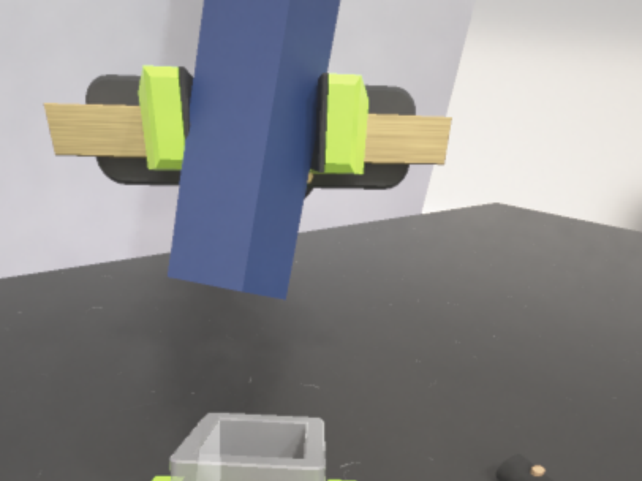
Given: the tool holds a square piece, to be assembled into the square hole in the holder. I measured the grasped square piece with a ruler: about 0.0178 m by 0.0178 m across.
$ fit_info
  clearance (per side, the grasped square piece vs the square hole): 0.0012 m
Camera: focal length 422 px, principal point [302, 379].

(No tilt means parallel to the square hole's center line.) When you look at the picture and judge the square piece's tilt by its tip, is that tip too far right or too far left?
The tip is too far left.
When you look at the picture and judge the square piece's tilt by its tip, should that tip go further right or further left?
The tip should go further right.
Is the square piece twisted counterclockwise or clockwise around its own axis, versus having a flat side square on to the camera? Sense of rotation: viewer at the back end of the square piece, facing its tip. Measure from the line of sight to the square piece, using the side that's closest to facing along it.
Clockwise
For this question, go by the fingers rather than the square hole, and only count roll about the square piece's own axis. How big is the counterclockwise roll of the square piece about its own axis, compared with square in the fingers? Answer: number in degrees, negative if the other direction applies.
-30
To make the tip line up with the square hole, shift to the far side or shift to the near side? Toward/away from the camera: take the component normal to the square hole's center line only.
Near side
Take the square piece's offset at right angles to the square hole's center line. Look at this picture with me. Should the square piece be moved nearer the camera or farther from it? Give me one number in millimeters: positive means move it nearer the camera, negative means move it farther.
+8 mm
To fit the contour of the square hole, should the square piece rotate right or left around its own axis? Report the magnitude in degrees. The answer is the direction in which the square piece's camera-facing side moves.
23° right
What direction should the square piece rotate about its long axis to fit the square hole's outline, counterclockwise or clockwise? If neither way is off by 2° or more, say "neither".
Counterclockwise
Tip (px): [229, 289]
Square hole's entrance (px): [257, 435]
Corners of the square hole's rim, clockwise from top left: [219, 417], [306, 422], [303, 457], [195, 452]
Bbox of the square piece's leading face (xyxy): [167, 276, 285, 299]
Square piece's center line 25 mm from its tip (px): [249, 162]
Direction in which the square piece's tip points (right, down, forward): [-0.19, 0.97, 0.18]
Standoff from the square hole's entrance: 30 mm
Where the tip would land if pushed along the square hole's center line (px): [229, 423]
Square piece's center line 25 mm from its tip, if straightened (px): [229, 158]
